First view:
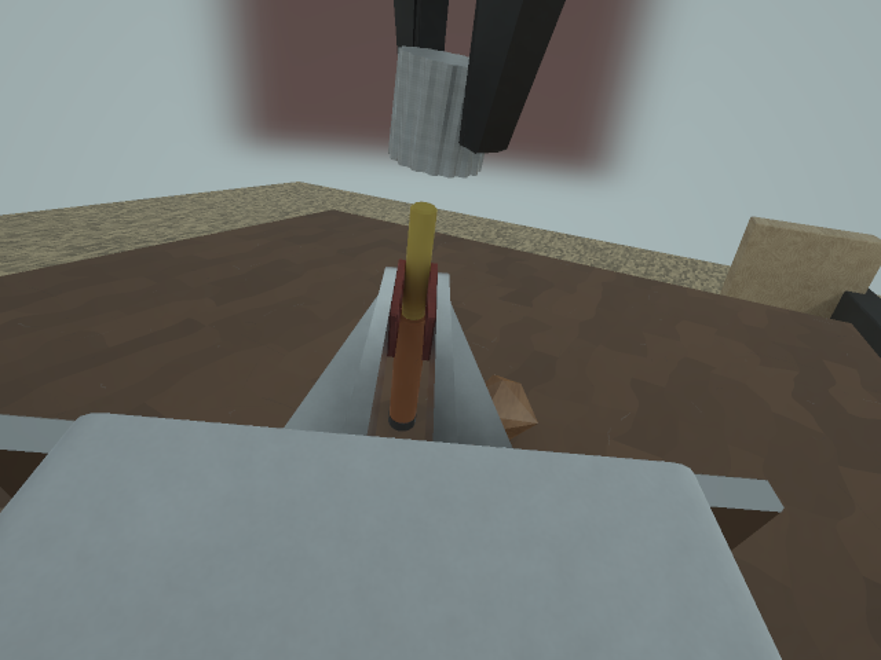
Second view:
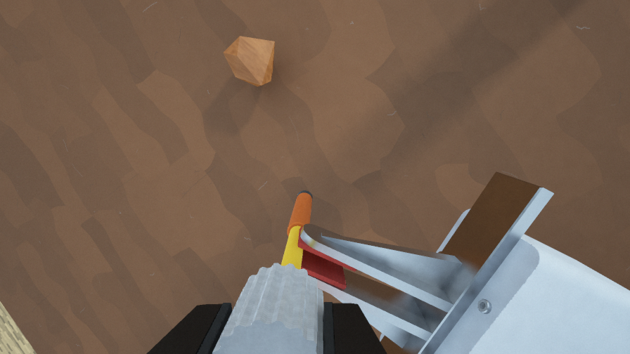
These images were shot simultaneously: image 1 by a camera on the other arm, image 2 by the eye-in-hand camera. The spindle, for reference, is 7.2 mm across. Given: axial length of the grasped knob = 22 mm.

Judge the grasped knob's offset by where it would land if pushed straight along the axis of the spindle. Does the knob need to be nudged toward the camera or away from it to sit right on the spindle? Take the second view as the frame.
Away from it
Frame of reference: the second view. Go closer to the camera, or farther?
Farther.
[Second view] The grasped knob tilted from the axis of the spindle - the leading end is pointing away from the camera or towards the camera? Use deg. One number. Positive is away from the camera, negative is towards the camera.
3
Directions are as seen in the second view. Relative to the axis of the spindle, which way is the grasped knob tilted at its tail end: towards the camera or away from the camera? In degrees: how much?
3° towards
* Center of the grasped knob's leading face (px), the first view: (434, 160)
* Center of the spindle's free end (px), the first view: (424, 206)
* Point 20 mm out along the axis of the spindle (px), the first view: (432, 125)
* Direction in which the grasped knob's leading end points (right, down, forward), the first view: [-0.18, 0.78, 0.60]
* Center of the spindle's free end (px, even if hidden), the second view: (288, 280)
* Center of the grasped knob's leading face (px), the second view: (282, 300)
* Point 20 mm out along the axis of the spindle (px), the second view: (278, 328)
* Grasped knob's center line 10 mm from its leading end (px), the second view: (277, 326)
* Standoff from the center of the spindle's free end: 11.7 mm
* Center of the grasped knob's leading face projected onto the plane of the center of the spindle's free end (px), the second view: (287, 275)
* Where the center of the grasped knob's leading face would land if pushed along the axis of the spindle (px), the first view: (429, 205)
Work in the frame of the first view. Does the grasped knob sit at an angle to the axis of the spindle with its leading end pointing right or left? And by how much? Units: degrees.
3° left
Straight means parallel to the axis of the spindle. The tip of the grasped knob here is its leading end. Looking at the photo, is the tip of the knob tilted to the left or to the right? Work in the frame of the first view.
To the left.
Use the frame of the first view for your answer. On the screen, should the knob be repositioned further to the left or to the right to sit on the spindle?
It should be repositioned further to the left.
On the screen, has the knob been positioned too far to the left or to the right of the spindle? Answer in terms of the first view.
It has been positioned too far to the right.
